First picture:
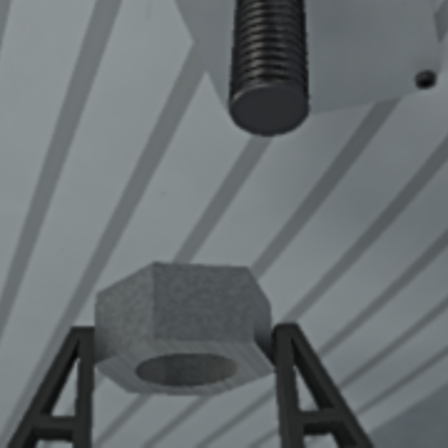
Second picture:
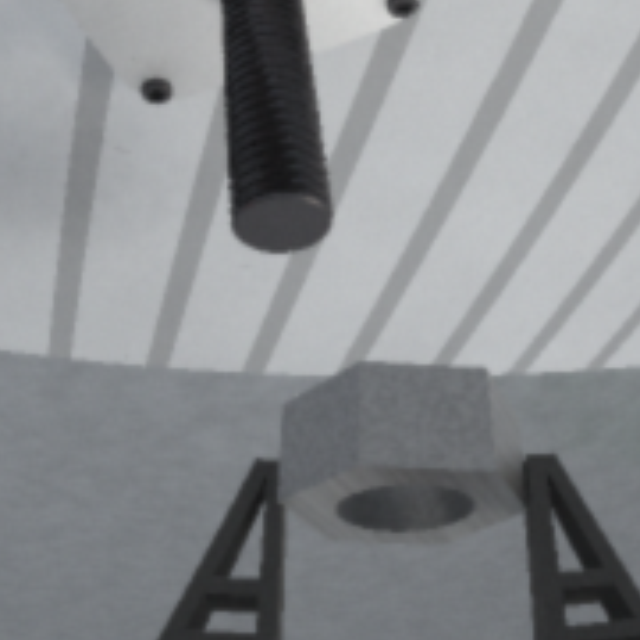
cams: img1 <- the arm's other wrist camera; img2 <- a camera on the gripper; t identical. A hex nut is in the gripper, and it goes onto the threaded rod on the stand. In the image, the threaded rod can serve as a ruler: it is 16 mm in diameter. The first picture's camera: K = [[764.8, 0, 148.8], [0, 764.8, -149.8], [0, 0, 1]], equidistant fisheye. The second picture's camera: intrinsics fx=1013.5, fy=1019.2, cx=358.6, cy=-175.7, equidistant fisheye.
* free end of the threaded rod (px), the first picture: [268, 112]
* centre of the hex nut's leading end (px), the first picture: [184, 298]
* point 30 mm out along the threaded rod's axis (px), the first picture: [264, 244]
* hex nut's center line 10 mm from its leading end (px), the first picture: [186, 351]
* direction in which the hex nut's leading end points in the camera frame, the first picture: [0.00, -0.51, 0.86]
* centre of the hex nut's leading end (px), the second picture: [402, 411]
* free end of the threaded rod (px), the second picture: [282, 227]
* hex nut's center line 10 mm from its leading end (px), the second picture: [404, 482]
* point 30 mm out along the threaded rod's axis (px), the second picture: [301, 402]
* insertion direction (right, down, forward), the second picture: [-0.13, -0.53, 0.84]
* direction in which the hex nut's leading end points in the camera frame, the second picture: [0.00, -0.51, 0.86]
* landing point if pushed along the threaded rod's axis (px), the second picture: [362, 185]
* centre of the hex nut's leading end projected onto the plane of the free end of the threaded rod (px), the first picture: [203, 136]
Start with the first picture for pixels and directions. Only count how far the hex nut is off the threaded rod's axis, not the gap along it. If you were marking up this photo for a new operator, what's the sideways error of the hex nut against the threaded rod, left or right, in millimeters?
Left, 12 mm
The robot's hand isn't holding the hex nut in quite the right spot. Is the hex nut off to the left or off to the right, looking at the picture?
It's off to the left.
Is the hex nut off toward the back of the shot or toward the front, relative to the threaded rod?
Toward the back
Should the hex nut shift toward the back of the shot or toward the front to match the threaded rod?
Toward the front
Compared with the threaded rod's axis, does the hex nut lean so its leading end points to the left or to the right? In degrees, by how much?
7° left
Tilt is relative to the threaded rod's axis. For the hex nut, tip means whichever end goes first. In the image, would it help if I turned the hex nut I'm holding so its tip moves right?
Yes
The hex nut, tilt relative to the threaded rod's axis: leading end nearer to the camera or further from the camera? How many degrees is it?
2° nearer
